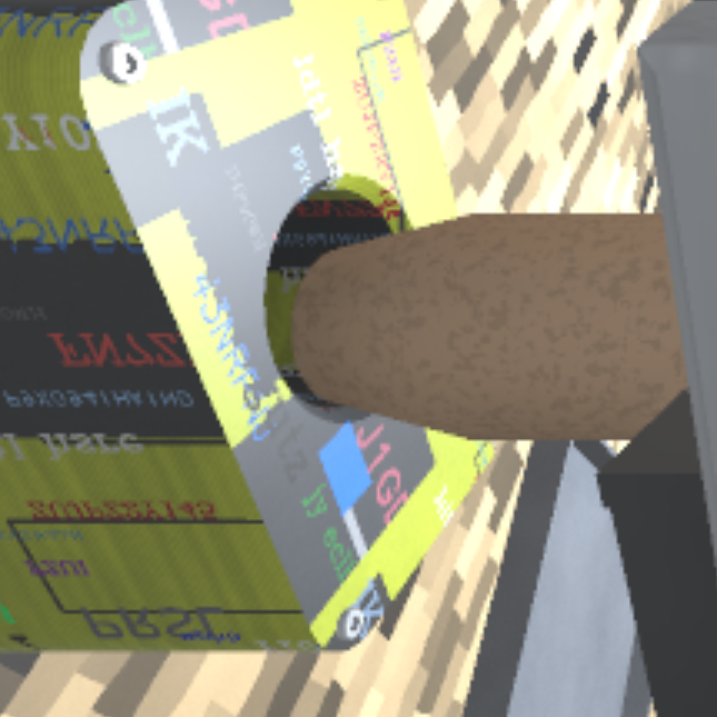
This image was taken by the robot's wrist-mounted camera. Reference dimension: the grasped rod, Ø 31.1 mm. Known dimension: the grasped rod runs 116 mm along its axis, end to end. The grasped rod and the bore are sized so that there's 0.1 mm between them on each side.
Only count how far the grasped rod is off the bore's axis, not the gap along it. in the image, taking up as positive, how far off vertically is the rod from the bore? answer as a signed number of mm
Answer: -3.8 mm
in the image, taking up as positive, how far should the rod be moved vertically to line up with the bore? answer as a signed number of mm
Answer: +3.8 mm
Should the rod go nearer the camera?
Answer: No
